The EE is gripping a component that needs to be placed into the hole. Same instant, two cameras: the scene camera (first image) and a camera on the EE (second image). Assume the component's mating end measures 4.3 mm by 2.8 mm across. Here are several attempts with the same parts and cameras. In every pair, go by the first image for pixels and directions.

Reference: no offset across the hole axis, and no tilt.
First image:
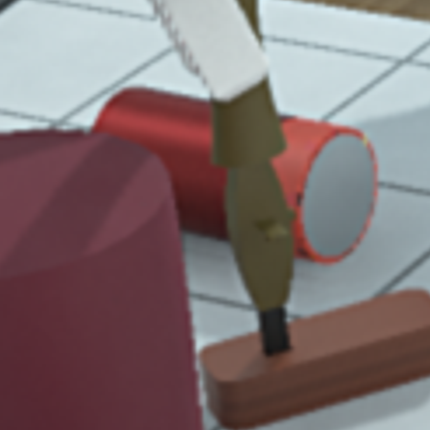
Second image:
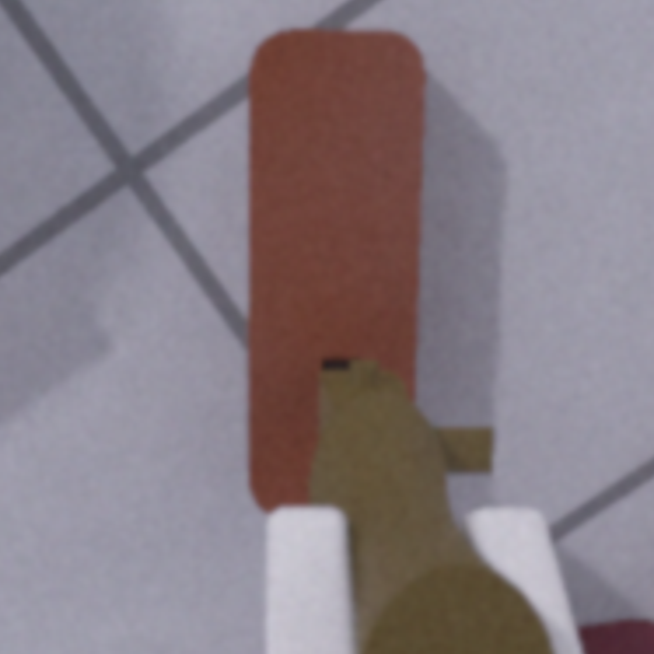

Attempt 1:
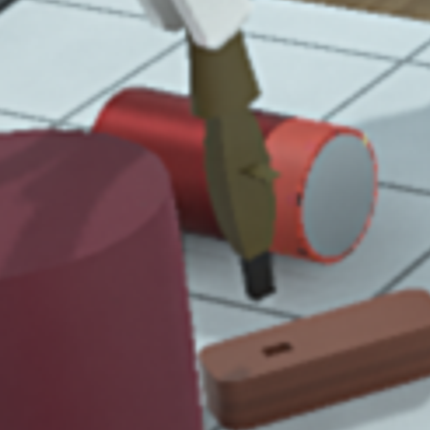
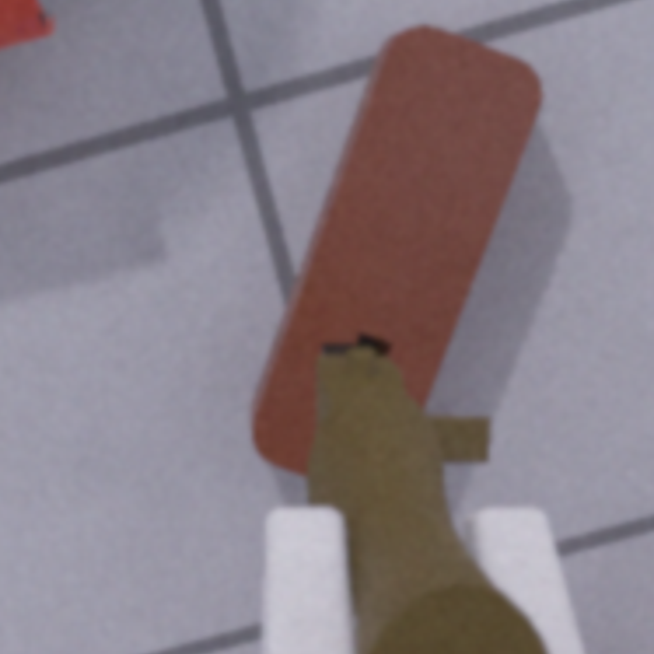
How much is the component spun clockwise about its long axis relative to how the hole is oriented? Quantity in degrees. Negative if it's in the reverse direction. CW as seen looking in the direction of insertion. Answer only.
-19

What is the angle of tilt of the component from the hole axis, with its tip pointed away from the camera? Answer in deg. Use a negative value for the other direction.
2

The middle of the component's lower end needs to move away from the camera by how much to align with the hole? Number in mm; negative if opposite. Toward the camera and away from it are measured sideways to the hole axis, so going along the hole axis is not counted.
-3

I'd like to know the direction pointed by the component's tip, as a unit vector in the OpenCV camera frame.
[0.08, 0.86, 0.50]

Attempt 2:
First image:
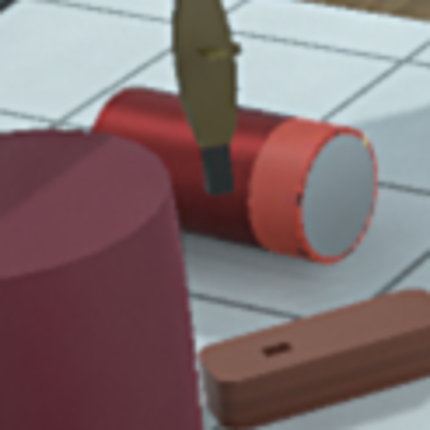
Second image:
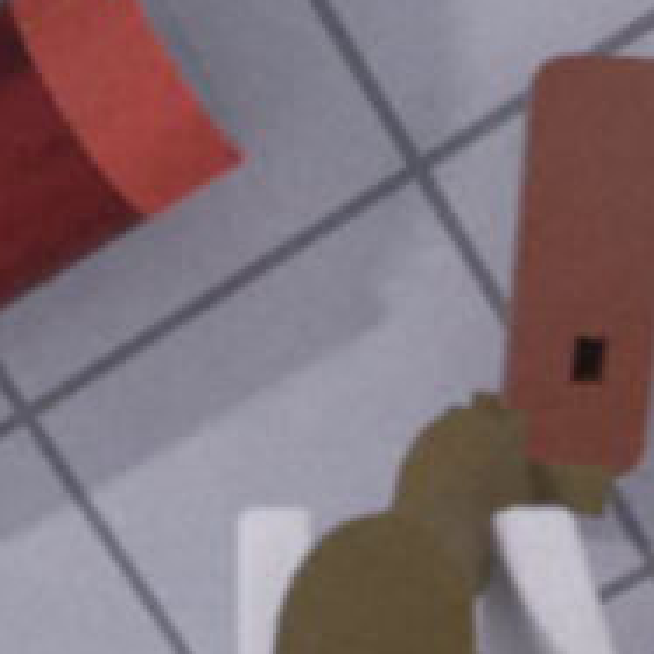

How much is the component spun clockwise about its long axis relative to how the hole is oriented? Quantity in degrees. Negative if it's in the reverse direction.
1

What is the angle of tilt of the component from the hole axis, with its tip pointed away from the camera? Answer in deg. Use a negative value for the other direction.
-8

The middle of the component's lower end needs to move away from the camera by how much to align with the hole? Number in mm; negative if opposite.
-9

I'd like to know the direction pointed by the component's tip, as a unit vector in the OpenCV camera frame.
[0.06, 0.94, 0.34]

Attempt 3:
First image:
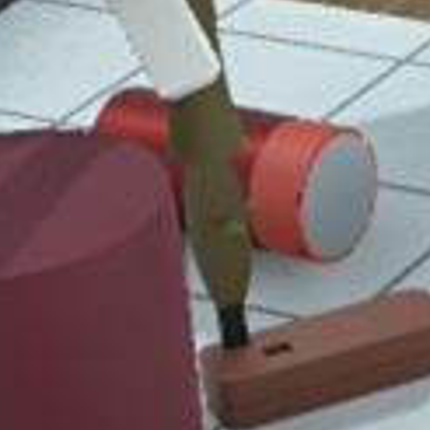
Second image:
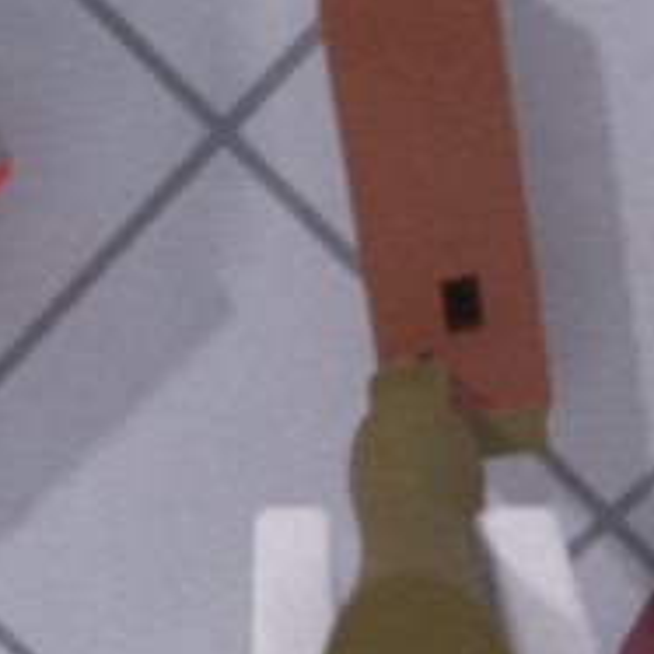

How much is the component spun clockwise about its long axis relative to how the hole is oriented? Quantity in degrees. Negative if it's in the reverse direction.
1

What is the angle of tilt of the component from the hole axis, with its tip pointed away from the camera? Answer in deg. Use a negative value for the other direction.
0

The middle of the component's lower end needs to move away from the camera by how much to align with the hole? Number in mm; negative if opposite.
-3

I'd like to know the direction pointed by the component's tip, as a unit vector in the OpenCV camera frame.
[0.05, 0.88, 0.47]

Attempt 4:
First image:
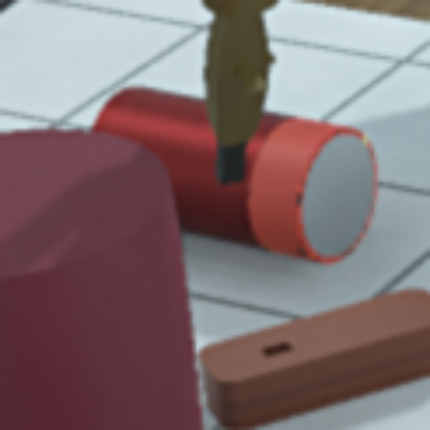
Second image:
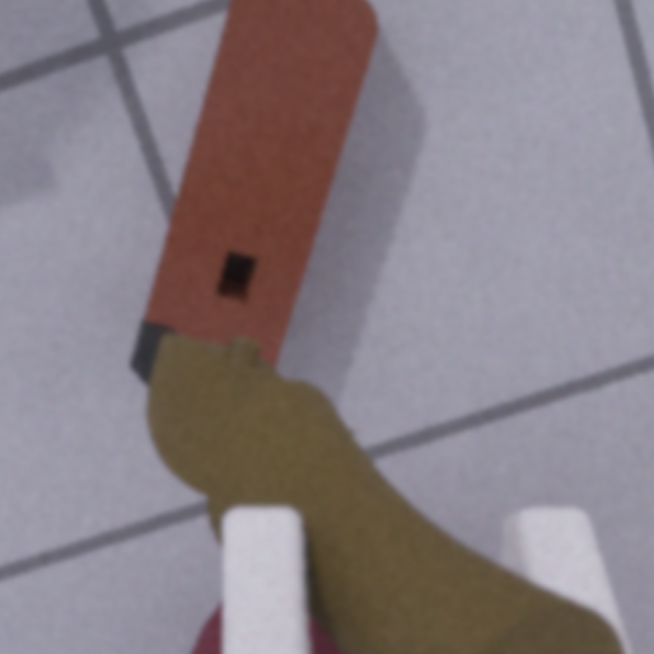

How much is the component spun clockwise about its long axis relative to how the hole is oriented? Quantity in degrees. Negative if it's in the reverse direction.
0

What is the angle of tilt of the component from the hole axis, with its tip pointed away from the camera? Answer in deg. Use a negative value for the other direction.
14

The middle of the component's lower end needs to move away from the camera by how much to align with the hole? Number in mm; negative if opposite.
-6

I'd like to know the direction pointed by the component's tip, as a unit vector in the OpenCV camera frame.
[-0.15, 0.75, 0.64]
